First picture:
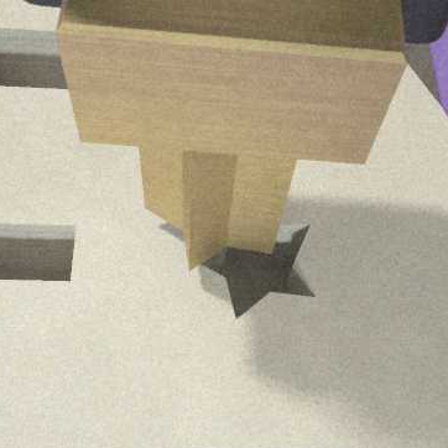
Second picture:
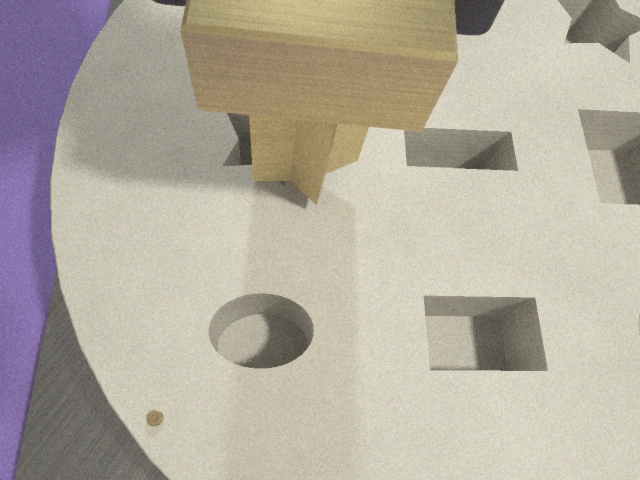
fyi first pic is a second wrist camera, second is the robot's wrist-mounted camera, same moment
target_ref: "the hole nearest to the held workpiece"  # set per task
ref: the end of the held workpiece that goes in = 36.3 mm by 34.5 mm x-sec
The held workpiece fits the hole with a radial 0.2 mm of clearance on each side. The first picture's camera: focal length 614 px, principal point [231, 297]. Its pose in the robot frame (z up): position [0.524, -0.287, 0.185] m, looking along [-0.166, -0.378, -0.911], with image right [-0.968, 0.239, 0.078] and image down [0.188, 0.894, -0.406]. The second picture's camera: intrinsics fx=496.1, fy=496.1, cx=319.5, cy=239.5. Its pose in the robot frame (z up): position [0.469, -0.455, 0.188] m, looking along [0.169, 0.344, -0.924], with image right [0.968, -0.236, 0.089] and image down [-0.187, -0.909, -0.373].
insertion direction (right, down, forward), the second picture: [-0.09, 0.37, 0.92]
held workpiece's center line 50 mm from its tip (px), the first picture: [227, 73]
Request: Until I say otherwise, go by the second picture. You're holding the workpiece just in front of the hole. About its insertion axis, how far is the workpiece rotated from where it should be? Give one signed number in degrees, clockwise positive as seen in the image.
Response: +3°
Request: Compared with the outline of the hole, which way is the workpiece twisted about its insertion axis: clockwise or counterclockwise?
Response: It's twisted clockwise.
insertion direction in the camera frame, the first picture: [-0.08, 0.41, 0.91]
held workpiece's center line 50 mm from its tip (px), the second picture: [315, 51]
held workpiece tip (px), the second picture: [302, 155]
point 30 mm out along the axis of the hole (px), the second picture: [268, 84]
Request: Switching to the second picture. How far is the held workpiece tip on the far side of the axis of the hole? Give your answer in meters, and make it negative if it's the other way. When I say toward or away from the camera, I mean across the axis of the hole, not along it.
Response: -0.0095
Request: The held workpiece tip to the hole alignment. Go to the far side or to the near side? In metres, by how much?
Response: far side, 0.0095 m
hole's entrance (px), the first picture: [256, 257]
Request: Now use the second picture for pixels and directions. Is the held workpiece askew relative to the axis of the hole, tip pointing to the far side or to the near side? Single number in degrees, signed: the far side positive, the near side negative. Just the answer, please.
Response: +1
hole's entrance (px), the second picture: [268, 140]
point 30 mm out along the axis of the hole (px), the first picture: [271, 197]
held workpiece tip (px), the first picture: [215, 213]
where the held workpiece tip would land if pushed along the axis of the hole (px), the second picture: [301, 165]
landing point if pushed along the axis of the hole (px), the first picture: [214, 225]
